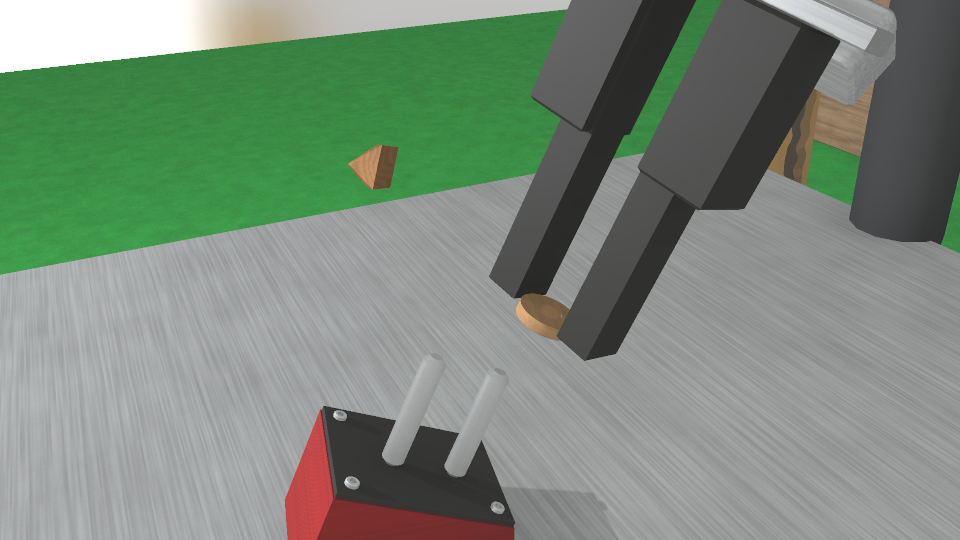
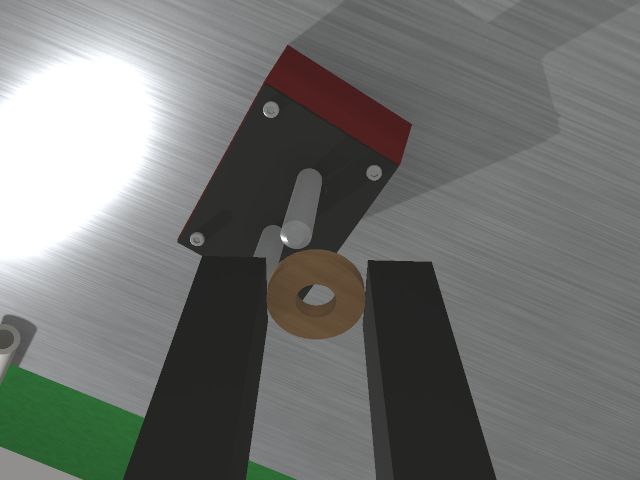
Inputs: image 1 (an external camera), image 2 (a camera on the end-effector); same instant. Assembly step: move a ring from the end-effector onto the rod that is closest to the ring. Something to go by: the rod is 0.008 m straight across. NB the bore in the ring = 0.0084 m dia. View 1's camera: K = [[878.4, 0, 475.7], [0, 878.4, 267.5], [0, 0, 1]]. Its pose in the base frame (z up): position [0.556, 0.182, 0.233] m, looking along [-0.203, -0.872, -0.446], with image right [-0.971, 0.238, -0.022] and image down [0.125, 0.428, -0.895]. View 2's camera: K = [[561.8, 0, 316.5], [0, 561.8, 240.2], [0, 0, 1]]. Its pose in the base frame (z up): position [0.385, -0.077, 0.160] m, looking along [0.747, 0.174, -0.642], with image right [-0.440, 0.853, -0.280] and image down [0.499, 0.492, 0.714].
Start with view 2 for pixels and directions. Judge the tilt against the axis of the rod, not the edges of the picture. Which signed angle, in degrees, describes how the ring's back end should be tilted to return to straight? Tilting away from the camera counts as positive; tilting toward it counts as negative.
-3°

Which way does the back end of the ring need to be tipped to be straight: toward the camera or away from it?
The back end needs to be tipped toward the camera.

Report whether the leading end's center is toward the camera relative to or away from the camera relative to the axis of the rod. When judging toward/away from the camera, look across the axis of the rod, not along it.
toward

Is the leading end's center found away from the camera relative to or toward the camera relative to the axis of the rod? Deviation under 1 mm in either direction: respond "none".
toward

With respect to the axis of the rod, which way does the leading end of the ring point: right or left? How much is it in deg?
left, 4°

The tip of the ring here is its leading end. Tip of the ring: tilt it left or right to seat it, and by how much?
Right by 4°
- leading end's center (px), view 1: (544, 322)
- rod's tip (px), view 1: (500, 371)
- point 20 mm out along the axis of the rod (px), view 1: (524, 321)
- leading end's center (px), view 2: (316, 289)
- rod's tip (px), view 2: (295, 238)
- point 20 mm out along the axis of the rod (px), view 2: (285, 278)
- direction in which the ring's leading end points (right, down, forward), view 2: [0.01, -0.51, 0.86]
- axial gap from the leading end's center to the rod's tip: 24.1 mm
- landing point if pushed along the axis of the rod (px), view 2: (323, 238)
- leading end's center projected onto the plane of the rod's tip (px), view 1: (515, 383)

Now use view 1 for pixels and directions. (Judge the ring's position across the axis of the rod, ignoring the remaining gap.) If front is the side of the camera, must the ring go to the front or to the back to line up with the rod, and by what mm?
To the back, 3.6 mm.

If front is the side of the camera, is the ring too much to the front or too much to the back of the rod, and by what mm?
Too much to the front, 3.6 mm.
